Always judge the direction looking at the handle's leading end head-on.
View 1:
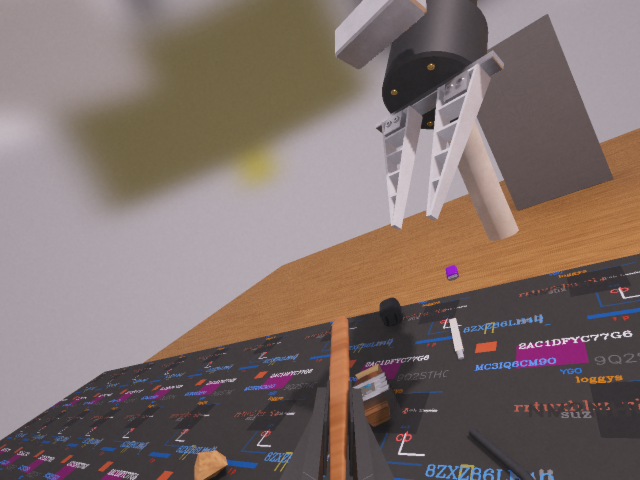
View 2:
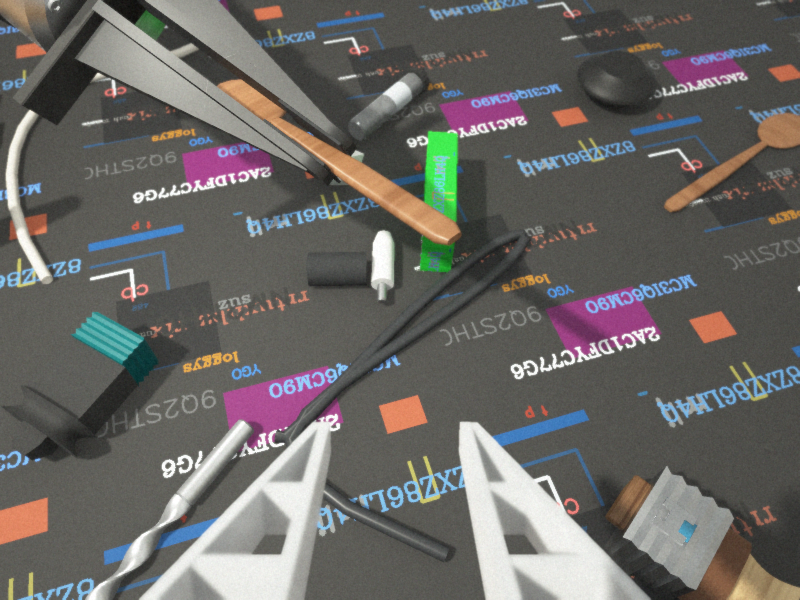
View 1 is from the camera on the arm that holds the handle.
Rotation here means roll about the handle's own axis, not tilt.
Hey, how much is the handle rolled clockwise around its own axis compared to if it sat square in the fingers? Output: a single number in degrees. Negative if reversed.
+28
